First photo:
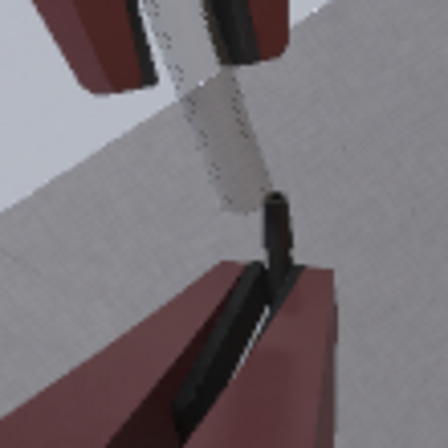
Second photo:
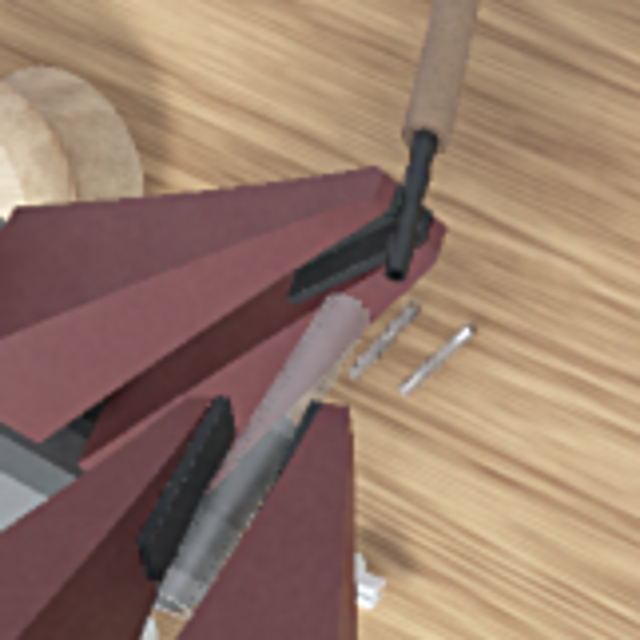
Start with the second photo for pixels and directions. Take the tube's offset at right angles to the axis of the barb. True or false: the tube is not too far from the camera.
False

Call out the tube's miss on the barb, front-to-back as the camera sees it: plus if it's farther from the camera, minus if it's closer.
+5.7 mm

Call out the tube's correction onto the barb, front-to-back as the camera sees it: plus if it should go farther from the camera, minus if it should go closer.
-5.7 mm

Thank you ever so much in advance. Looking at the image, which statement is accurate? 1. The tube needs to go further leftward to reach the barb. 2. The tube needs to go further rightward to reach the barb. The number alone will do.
2

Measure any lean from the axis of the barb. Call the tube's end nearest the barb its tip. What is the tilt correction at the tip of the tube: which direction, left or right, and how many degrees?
Left, 15°

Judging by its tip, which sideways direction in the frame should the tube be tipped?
Left

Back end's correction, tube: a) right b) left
a

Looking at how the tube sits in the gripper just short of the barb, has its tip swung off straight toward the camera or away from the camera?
Its tip has swung 9° toward the camera.
